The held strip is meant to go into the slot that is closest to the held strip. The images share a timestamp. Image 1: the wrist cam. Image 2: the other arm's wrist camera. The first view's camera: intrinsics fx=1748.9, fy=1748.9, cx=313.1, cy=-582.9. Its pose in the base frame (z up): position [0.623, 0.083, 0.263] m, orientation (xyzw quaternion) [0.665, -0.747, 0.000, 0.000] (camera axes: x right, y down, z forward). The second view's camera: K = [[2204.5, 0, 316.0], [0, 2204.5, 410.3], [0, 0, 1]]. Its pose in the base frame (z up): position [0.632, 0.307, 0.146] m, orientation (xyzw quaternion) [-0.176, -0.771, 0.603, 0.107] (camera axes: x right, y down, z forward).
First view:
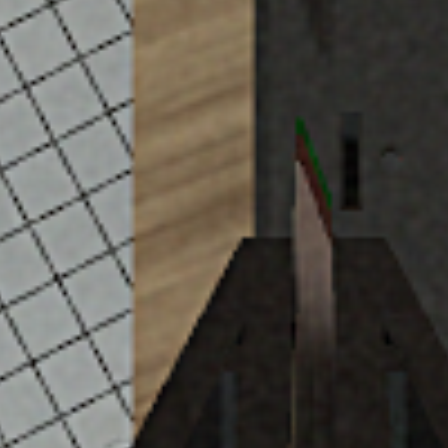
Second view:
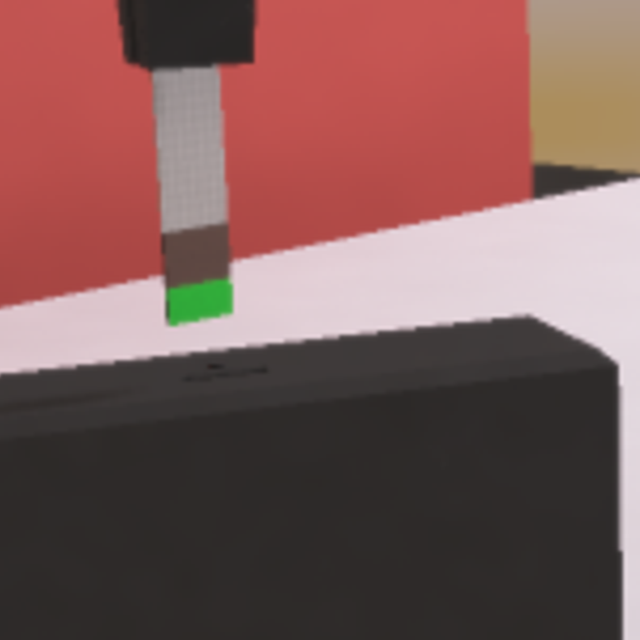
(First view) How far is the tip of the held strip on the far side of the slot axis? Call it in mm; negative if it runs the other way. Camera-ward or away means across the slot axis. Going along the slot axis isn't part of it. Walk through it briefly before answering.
The first view: leading end at x=313, y=157, slot at x=350, y=160
The second view: leading end at x=200, y=320, slot at x=225, y=374
Let g be the gap along the axis, d the offset away from the first view's camera, and s the offset to the right in the first view
s ≈ -3.5 mm
In the first view it looks -0.4 mm out along the axis: 0.39 g + 0.92 d + 0.02 s = -0.4
In the second view it looks 5.9 mm out along the axis: 0.97 g + 0.06 d + 0.22 s = 5.9
Solving: g = 7.1 mm, d = -3.4 mm
Final answer: -3.4
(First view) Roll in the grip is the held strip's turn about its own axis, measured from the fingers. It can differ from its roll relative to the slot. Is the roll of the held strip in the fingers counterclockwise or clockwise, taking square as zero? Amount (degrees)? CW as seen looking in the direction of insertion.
counterclockwise, 20°
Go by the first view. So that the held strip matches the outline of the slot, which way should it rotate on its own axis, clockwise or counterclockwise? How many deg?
clockwise, 20°
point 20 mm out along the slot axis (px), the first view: x=355, y=258
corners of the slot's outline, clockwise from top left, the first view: x=341, y=113, x=358, y=113, x=358, y=207, x=341, y=207
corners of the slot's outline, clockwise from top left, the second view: x=182, y=377, x=264, y=367, x=268, y=371, x=186, y=380
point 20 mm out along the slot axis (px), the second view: x=215, y=192
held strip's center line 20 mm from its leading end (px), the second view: x=189, y=132
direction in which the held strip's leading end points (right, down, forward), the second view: [0.05, 0.97, 0.25]
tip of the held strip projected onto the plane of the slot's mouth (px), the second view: x=204, y=384
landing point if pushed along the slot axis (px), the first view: x=313, y=127
